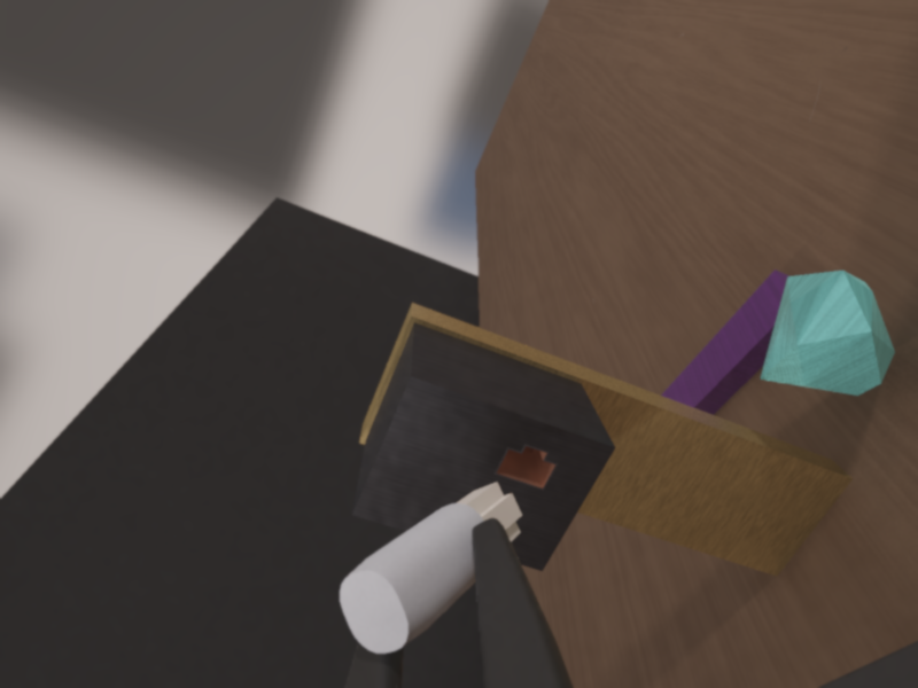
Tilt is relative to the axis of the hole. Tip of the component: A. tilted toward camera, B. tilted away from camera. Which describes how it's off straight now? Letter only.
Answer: B
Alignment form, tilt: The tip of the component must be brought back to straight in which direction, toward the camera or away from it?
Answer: The tip must be brought back 22° toward the camera.
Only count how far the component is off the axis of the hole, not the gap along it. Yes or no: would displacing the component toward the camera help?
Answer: Yes
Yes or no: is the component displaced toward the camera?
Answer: No
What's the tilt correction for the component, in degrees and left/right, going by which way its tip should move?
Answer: 29° left
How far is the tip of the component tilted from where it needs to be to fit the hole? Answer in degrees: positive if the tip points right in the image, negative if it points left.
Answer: +29°
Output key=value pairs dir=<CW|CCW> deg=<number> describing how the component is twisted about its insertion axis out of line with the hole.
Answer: dir=CW deg=34
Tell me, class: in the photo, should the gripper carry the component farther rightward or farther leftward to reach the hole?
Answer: It should carry it farther rightward.
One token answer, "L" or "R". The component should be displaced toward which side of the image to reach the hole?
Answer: R
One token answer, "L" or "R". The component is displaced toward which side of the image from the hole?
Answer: L
